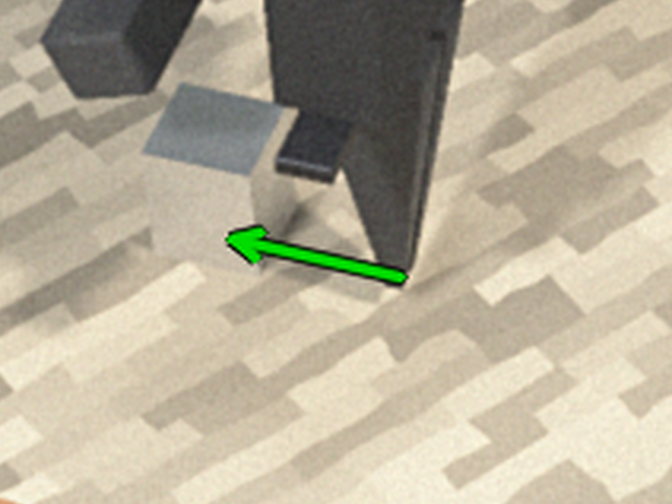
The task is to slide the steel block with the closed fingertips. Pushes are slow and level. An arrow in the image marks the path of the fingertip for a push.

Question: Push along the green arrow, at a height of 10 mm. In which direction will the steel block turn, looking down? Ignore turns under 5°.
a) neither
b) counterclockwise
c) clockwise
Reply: c
